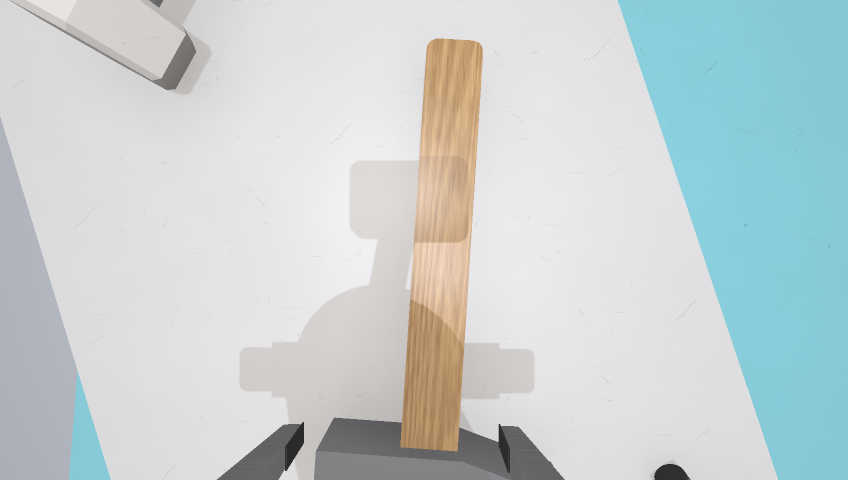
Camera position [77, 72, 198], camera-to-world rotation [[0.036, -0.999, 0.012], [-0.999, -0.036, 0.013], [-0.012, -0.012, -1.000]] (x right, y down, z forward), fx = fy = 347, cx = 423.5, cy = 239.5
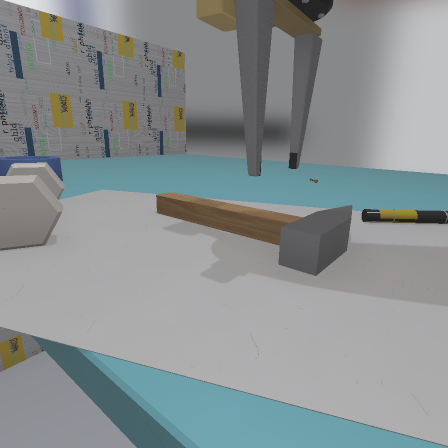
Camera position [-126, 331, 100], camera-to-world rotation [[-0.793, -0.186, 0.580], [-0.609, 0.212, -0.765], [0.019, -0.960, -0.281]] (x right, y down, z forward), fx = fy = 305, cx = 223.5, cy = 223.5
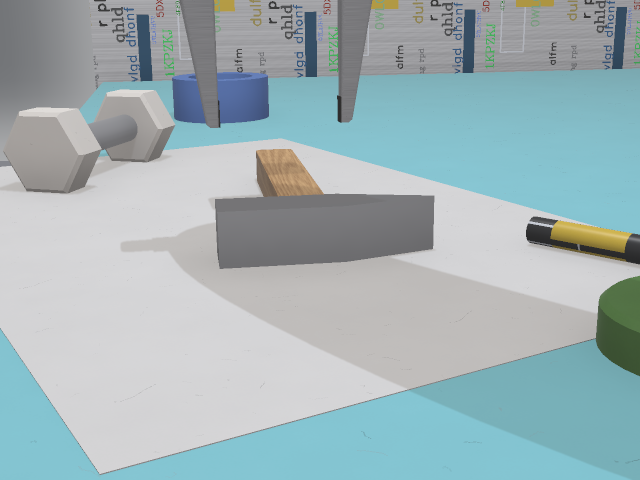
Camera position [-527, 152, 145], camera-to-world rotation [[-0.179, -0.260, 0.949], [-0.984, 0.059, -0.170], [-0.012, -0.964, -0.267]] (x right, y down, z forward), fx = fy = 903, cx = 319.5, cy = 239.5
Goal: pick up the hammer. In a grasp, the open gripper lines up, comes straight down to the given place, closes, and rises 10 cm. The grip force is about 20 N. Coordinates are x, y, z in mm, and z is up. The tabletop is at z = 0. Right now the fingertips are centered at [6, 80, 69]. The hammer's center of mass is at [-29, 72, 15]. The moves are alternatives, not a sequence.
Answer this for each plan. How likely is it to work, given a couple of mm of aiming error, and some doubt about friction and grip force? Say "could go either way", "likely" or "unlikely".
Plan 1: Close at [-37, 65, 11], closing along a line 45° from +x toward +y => could go either way
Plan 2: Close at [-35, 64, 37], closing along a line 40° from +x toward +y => unlikely
